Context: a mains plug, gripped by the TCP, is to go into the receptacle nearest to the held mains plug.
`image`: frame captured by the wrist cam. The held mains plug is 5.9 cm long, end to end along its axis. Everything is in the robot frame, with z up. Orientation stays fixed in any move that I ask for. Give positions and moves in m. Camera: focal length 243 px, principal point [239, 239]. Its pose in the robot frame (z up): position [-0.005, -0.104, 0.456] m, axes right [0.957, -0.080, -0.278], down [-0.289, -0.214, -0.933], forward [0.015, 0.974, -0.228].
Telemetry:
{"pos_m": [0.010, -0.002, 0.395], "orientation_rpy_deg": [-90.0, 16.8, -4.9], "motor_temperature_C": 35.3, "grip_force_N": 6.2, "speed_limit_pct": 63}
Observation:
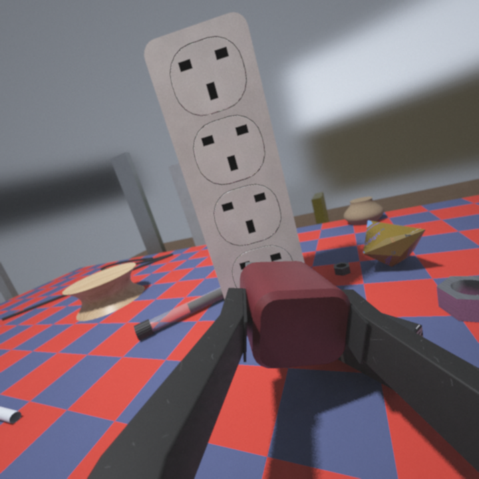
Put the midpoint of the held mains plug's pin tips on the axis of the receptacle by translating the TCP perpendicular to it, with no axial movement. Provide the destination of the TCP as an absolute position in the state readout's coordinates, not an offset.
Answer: [0.009, -0.002, 0.391]
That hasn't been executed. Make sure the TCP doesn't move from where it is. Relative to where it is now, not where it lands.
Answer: [0.000, 0.000, 0.000]
